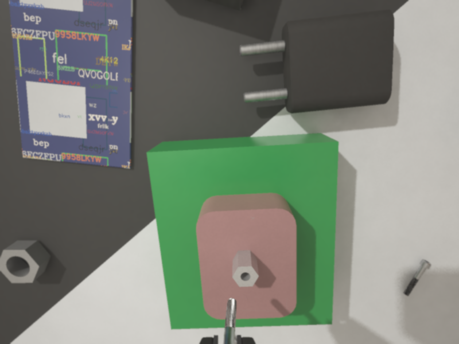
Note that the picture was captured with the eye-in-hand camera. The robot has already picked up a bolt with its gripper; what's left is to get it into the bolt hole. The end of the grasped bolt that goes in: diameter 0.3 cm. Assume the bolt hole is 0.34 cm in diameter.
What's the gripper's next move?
Swing the bolt's back end 2° to the right, pivoting on its tip. Move the bolt 4 mm to the right and 1 mm nearer to the camera. Then guide it straight in.
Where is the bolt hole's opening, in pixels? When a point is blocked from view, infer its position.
[245, 276]
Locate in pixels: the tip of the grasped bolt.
[232, 302]
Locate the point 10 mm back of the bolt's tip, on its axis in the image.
[230, 327]
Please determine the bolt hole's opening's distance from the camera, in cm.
10.7 cm
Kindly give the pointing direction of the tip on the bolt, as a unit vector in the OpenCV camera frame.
[0.06, -0.26, 0.96]
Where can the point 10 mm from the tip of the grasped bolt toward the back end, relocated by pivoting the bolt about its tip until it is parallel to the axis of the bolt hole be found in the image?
[231, 327]
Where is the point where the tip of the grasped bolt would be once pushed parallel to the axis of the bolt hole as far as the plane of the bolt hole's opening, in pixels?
[232, 278]
